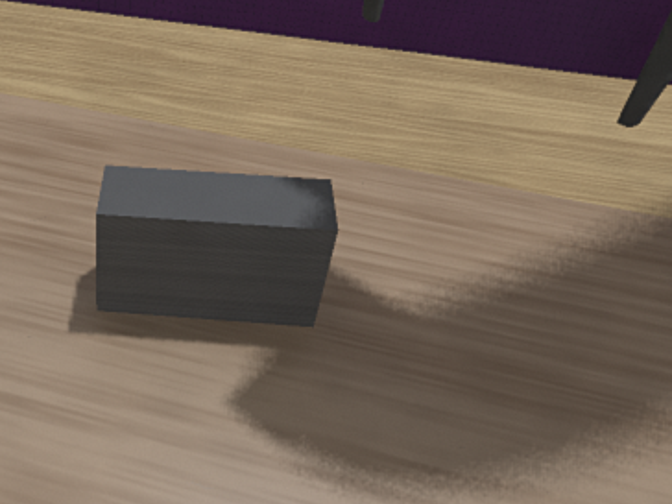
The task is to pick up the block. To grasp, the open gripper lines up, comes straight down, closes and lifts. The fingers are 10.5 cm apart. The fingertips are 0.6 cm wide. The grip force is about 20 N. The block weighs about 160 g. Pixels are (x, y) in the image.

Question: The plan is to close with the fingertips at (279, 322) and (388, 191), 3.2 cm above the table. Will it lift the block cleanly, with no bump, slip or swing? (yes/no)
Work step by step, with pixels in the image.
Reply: Way in: clear.
The fingers overlap it by 2.1 cm from their tips.
They meet a corner or a slope.
That's too steep for friction to hold.
Answer: no
